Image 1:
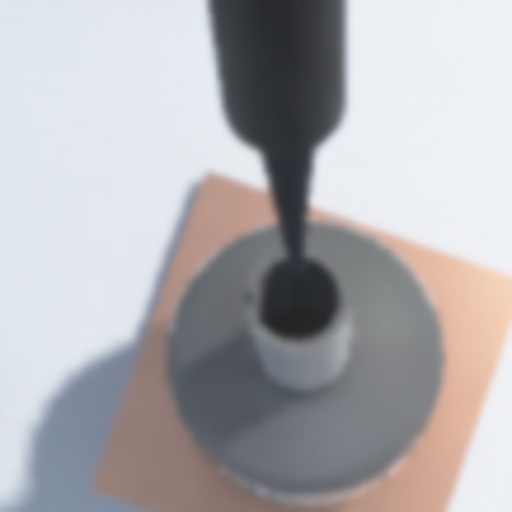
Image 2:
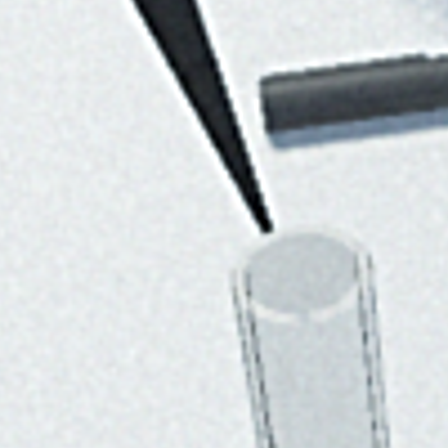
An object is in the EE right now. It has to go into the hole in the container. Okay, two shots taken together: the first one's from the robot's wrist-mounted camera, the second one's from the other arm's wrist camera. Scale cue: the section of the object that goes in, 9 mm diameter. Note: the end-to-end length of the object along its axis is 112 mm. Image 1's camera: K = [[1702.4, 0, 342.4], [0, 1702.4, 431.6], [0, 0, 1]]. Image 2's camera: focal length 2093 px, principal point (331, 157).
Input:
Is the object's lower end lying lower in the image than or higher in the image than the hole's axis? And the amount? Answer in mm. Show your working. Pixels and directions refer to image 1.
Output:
Tip at (296, 269), hole at (297, 298)
Gap along the axis ≈ 7.1 mm
Pushed straight in, it lands at (297, 278)
Its miss has a component of 20.6 px up in the image
Scale that way ≈ 6.46 px/mm
Offset = 20.6 / 6.46 = 3.2 mm
Answer: Higher, 3.2 mm
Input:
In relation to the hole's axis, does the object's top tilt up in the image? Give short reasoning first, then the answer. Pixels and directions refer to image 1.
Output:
Tip at (296, 269)
50 mm back along its center line: (285, 112)
If it were straight, that would be at (285, 195)
The difference has a component of 85.1 px up in the image
At about 8.16 px/mm, that's 85.1 / 8.16 = 10.4 mm
Its top leans asin(10.4 / 50) = 12° that way, so its tip points down in the image
Answer: Yes
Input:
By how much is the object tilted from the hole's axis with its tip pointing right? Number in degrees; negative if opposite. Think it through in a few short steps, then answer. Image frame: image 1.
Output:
Tip at (296, 269)
50 mm back along its center line: (285, 112)
If it were straight, that would be at (285, 195)
The difference has a component of 1.2 px left
At about 8.3 px/mm, that's 1.2 / 8.3 = 0.1 mm
Its top leans asin(0.1 / 50) = 0° that way
Answer: 0
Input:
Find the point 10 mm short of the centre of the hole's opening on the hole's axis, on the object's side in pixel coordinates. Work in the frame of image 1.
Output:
(295, 287)
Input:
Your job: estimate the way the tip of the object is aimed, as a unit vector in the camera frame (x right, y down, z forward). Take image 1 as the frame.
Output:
[0.00, 0.29, 0.96]
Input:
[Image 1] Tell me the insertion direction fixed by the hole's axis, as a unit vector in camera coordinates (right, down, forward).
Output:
[0.00, 0.08, 1.00]
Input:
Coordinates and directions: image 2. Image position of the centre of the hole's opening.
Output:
(301, 272)
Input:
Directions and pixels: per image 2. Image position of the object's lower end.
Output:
(267, 229)
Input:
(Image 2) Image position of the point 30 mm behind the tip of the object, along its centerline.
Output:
(177, 27)
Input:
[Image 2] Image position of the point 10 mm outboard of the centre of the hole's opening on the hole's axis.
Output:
(293, 207)
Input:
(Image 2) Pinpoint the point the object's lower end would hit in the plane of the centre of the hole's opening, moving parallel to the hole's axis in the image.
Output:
(273, 275)
